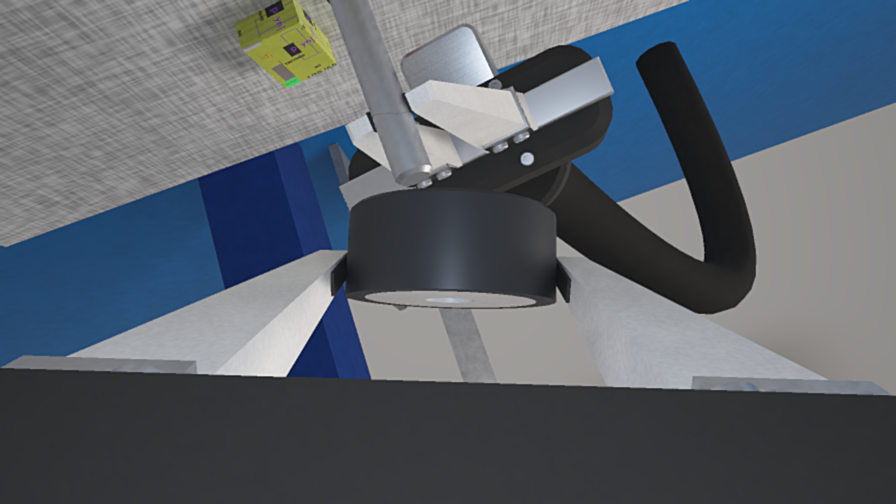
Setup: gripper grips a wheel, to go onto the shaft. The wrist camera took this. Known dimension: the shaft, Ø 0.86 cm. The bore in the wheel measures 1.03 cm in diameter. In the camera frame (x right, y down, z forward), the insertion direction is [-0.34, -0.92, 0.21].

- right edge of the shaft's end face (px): (429, 173)
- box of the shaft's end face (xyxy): [400, 171, 430, 186]
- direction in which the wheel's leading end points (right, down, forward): [0.03, -0.98, 0.17]
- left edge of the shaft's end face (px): (400, 184)

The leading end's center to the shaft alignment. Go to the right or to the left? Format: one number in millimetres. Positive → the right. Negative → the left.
-4.7

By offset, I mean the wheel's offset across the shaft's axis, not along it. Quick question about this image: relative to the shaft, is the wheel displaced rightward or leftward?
It's displaced rightward.
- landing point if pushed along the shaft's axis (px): (436, 172)

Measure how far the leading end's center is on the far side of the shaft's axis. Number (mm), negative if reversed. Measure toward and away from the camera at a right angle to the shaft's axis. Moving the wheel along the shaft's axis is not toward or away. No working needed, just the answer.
+0.9
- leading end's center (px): (452, 215)
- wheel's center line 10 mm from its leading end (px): (451, 261)
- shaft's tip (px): (415, 178)
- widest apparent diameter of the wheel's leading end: 205 px
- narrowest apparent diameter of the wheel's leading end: 49 px
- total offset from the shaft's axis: 4.8 mm
